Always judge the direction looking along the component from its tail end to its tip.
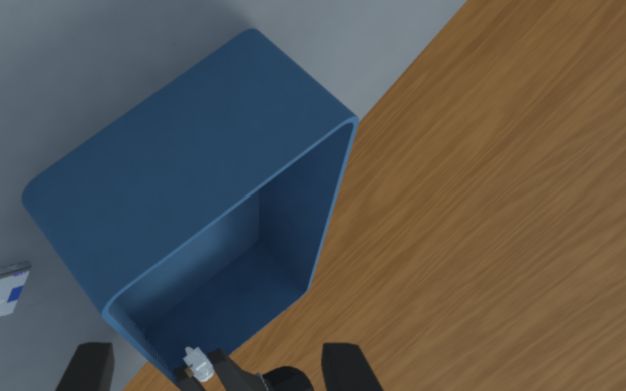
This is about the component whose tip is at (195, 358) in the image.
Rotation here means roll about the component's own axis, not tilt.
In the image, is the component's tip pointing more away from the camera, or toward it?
Toward

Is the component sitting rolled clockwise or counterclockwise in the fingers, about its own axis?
Clockwise
